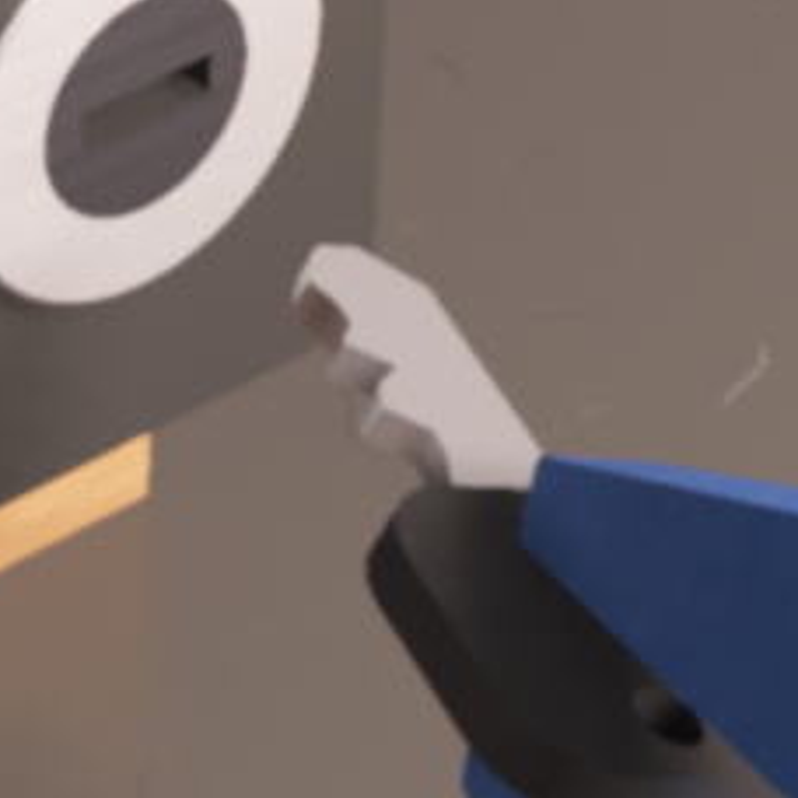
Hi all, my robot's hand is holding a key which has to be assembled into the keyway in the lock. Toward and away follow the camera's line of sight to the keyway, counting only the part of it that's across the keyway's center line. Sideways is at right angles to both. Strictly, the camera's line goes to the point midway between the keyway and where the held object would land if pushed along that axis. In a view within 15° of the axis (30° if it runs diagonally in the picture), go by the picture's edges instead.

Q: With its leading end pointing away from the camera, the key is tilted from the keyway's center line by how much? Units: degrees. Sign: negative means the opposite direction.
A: 3

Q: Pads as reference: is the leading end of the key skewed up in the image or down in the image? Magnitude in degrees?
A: Up, 22°

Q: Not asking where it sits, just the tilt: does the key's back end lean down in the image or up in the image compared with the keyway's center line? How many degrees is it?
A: Down, 16°

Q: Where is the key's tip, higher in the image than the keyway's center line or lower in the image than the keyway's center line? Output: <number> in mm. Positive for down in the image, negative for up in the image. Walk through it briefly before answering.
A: Leading end at [327, 262], keyway at [146, 102]
Gap along the axis ≈ 16.5 mm
Pushed straight in, it lands at [134, 124]
Its miss has a component of 25.1 px down in the image
Scale that way ≈ 17.69 px/mm
Offset = 25.1 / 17.69 = 1.4 mm
Final answer: 1.4

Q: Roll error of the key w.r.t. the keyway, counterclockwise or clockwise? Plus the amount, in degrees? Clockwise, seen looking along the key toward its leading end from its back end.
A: Clockwise, 23°

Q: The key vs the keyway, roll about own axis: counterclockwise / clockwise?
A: Clockwise

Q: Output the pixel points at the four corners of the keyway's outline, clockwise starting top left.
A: [82, 112], [210, 52], [209, 92], [81, 152]

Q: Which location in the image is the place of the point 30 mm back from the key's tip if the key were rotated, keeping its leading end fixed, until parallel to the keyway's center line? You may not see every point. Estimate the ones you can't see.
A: [724, 545]

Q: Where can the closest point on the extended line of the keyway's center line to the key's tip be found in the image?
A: [341, 239]

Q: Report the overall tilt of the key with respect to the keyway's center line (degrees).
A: 16°
